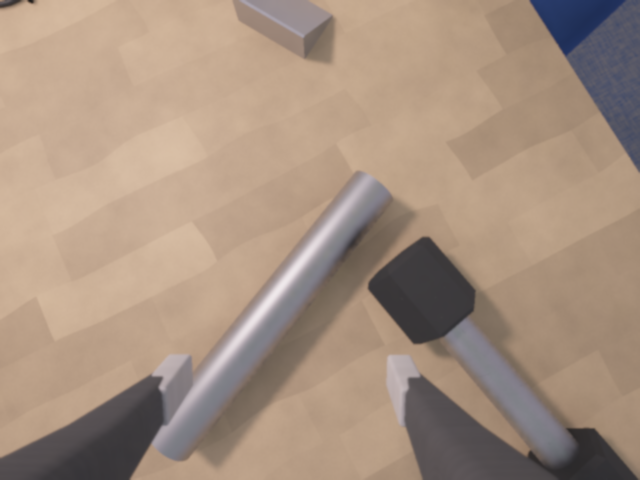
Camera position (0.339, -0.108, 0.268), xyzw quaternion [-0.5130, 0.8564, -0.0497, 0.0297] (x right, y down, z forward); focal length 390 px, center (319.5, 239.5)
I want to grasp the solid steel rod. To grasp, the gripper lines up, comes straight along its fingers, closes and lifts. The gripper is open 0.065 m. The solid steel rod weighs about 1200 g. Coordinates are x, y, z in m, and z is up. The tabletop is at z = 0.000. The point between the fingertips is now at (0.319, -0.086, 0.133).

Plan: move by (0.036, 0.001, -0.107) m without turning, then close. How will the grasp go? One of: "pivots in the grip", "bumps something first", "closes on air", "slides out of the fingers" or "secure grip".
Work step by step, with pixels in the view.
Open fingertips: (222, 280) and (327, 280)
Their height above the table: 0.026 m
Way in: clear.
The fingers overlap it by 0.007 m from their tips.
They meet a corner or a slope.
That's too steep for friction to hold.
Answer: slides out of the fingers
